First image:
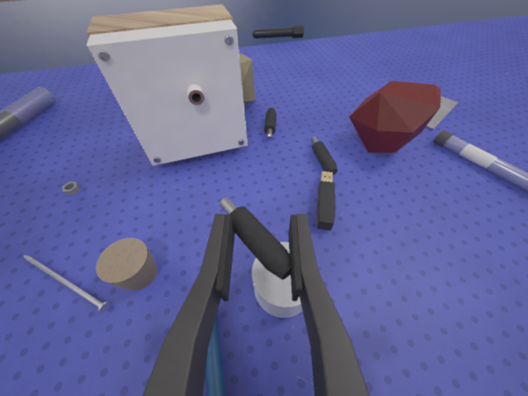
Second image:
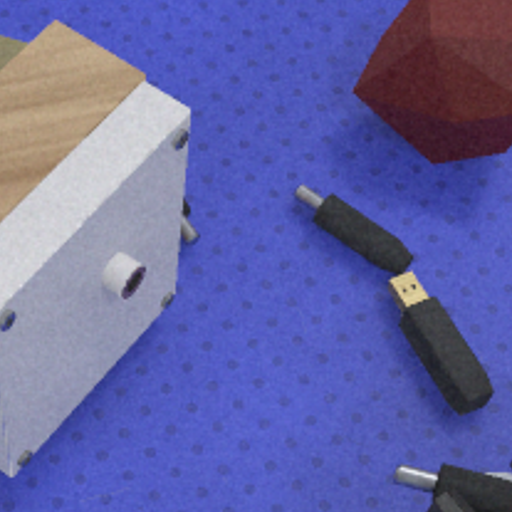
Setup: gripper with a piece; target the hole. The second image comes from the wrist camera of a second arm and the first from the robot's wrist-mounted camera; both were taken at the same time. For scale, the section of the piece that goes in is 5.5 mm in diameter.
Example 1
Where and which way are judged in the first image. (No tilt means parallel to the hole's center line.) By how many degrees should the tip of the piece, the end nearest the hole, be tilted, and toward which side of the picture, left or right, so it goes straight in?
21° to the right

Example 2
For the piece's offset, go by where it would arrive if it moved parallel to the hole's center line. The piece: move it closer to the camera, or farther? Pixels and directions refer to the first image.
Closer

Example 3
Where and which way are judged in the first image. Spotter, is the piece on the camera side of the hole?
No

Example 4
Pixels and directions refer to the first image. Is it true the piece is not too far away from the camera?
No
